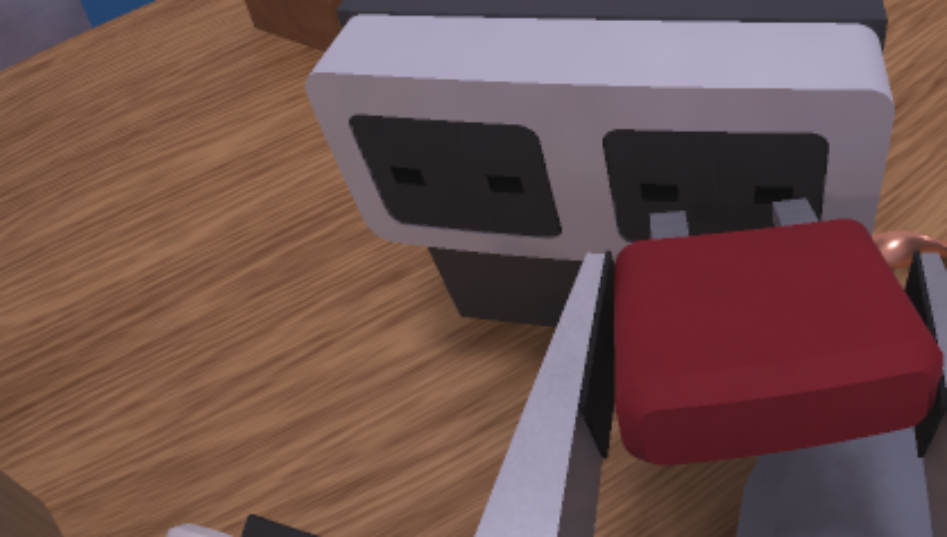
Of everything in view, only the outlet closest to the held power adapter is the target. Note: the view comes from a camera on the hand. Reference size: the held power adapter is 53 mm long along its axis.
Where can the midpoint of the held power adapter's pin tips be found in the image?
x=729, y=214

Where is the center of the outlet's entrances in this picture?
x=716, y=194

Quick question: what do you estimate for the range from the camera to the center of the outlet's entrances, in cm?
14.2 cm

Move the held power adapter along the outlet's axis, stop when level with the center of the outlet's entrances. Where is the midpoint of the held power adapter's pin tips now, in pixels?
x=730, y=179

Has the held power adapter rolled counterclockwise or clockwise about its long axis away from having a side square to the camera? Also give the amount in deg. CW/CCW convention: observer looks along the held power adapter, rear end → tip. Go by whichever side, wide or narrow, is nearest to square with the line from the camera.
11° clockwise

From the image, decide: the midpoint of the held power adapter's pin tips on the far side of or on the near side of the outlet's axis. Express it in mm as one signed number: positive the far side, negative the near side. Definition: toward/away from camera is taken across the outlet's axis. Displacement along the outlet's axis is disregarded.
-4.3

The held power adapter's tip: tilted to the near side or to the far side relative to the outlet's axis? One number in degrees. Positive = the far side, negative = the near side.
20

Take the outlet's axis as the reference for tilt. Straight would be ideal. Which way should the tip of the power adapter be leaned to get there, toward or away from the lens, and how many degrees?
Toward the lens, 20°

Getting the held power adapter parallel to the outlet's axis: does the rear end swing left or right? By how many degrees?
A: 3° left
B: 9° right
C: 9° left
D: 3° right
C

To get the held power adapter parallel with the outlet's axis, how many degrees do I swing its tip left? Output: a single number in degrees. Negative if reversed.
-9

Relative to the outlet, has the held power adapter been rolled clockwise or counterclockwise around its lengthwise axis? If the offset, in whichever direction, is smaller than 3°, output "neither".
neither

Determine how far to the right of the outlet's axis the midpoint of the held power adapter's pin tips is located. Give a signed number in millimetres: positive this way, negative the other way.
2.5
